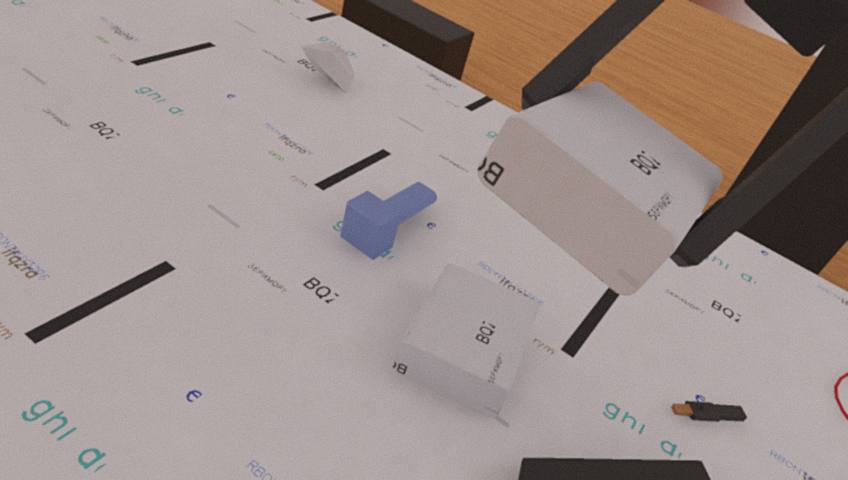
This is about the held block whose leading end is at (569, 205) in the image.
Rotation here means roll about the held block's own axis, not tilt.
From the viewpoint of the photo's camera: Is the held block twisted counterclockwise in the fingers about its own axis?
Yes
